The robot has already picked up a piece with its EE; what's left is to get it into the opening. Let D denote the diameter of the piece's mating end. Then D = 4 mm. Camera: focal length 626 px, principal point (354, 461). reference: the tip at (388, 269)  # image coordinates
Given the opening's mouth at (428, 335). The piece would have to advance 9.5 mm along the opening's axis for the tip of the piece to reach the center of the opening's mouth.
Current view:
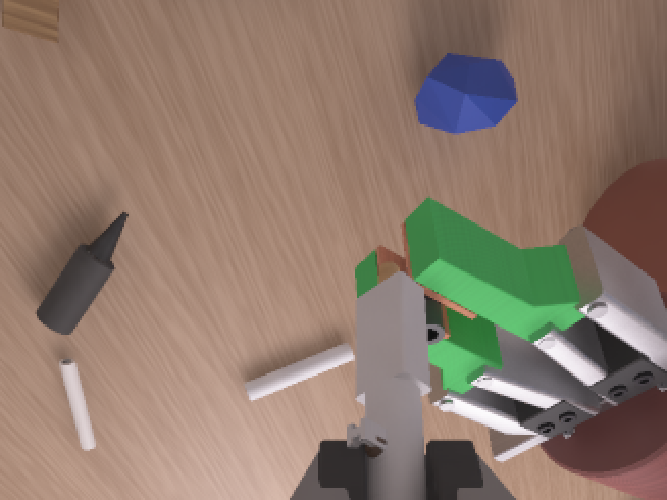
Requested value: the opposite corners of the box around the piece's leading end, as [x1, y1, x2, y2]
[378, 261, 399, 277]

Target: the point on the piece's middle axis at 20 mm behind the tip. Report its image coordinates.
(391, 355)

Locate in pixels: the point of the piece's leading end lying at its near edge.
(387, 261)

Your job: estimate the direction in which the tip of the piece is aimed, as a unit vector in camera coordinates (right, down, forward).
[0.00, -0.88, 0.47]

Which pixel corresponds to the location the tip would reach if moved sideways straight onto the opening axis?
(432, 367)

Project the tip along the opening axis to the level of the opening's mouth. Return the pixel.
(386, 233)

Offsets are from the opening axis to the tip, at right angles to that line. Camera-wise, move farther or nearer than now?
Farther

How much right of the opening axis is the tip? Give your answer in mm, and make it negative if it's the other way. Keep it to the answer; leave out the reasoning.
-7.0
